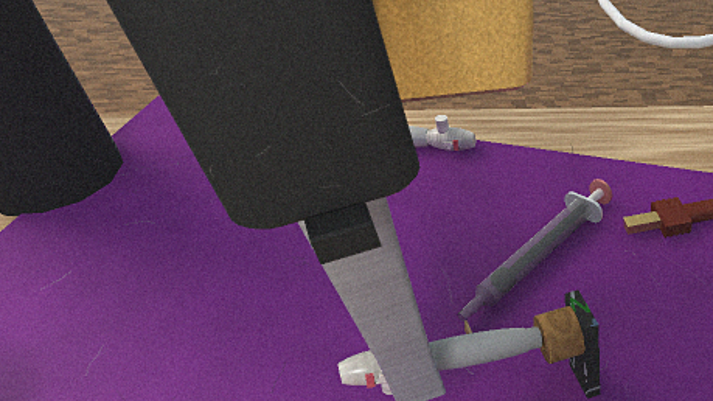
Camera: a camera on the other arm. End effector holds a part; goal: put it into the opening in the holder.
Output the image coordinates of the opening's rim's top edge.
(538, 329)
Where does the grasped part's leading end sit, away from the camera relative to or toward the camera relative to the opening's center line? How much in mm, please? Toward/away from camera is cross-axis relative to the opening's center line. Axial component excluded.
Can't tell exactly from this view: somewhere between 6.0 mm toward and 8.0 mm away. A closer look or another angle would help.
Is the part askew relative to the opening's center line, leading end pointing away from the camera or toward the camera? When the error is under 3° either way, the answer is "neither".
Away
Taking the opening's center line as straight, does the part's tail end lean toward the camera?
Yes
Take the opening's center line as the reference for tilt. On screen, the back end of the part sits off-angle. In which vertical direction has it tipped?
Up
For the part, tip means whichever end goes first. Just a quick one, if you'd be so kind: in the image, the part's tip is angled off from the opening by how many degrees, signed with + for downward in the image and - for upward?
+6°
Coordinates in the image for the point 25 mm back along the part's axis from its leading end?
(471, 349)
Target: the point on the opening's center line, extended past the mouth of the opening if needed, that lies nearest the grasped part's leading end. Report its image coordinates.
(539, 341)
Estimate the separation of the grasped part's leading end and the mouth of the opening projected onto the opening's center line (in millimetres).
1.0 mm
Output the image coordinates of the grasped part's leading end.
(538, 337)
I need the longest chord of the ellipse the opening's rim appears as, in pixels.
23 px
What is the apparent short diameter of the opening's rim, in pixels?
4 px
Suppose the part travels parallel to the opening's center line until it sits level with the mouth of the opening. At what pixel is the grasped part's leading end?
(541, 336)
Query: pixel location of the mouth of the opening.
(541, 340)
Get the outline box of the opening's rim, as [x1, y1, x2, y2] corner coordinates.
[537, 329, 545, 351]
